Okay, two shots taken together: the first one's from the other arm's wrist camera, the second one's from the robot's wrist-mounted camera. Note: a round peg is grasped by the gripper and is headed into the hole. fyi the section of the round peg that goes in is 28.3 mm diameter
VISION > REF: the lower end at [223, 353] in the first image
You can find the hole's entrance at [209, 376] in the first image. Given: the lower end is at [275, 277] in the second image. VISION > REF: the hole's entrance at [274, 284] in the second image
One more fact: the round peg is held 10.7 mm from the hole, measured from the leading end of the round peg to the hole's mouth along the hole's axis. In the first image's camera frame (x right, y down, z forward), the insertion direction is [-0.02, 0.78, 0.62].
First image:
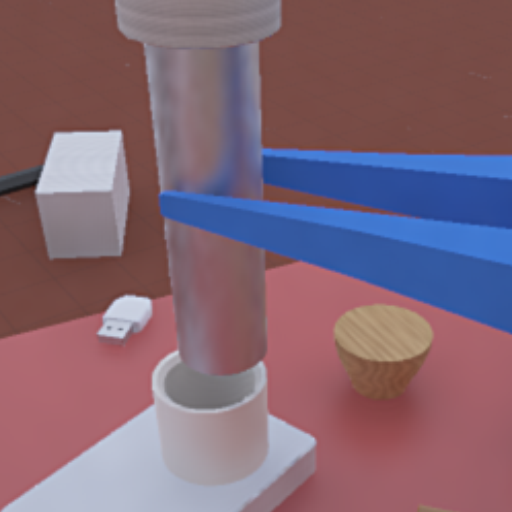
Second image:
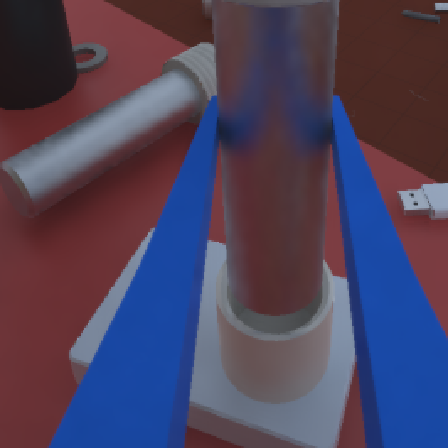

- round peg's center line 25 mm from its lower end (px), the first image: [218, 286]
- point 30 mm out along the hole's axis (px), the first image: [202, 298]
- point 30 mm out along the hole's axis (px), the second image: [274, 216]
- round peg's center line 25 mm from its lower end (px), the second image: [275, 216]
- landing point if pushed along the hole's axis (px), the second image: [275, 300]
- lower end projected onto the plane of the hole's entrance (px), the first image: [225, 379]
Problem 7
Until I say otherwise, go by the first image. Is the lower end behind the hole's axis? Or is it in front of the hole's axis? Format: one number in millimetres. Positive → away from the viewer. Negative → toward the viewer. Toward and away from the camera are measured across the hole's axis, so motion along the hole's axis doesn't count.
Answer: -2
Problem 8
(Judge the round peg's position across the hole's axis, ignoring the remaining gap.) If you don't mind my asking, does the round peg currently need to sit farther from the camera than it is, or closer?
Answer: farther
